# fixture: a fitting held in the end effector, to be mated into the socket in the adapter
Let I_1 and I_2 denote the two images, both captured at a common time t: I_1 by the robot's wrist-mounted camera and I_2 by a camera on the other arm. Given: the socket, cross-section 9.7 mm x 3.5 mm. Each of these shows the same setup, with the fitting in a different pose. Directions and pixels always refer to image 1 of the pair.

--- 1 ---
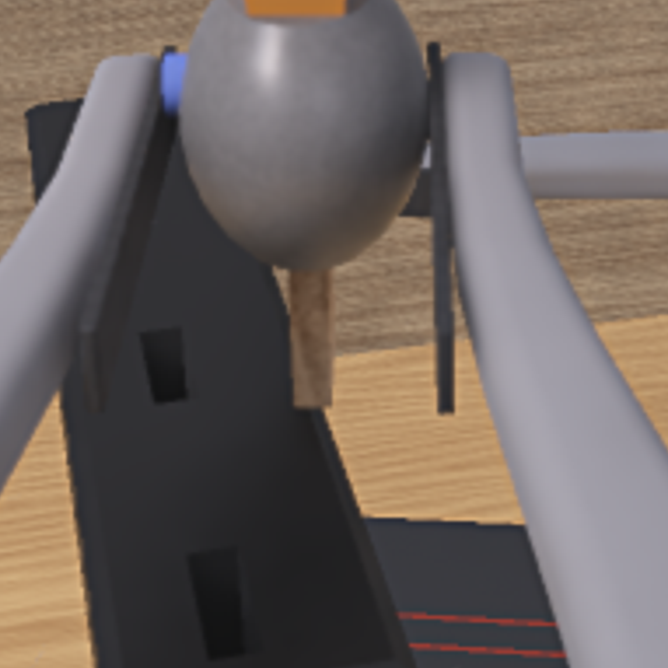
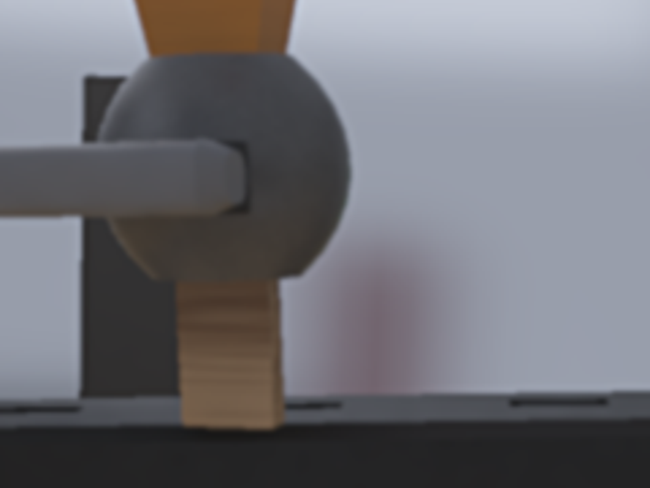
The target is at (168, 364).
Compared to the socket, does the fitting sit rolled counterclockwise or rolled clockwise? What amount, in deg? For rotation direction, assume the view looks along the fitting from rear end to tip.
15 deg clockwise

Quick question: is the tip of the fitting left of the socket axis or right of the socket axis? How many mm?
11.4 mm right

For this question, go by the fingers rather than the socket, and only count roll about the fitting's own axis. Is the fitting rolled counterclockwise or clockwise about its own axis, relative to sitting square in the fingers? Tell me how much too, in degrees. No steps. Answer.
0 deg

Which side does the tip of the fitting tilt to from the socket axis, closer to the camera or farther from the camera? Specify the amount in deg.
0 deg

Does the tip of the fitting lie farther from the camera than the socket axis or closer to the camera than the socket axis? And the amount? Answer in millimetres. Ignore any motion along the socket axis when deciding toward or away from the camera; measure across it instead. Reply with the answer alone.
2.6 mm closer

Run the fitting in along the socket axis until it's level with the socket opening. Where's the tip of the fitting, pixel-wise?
(316, 374)

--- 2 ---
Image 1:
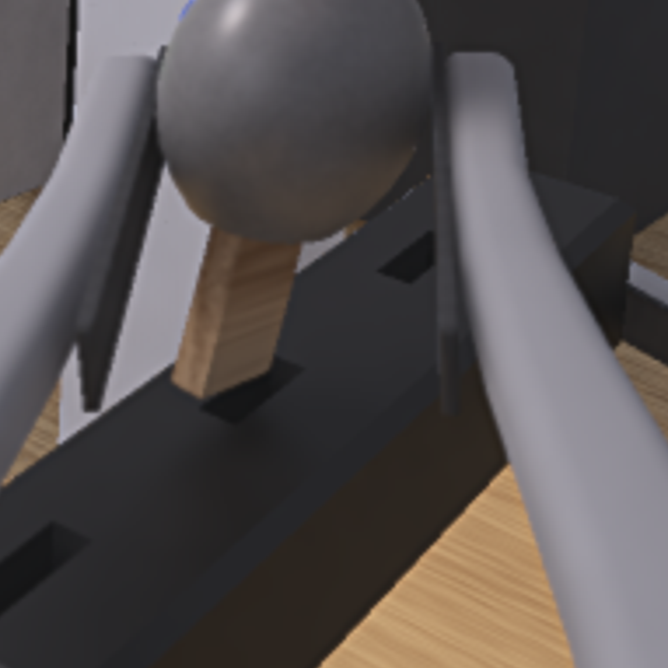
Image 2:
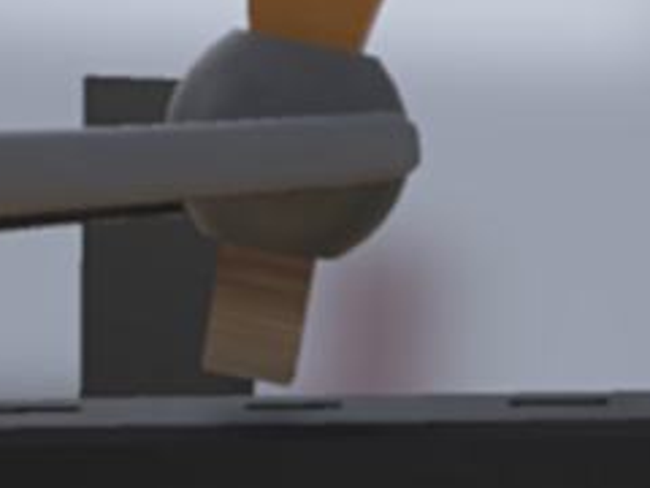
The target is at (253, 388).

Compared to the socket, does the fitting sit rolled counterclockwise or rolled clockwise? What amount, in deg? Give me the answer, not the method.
1 deg clockwise

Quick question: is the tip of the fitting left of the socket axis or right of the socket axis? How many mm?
2.5 mm left

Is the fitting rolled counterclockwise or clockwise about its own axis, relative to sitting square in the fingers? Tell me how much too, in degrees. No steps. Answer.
30 deg clockwise

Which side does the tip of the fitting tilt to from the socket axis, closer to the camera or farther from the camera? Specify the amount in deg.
8 deg closer

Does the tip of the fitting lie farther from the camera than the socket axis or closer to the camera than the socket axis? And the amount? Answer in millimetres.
3.6 mm closer

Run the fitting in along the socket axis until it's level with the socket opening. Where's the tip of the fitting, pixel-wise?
(219, 413)
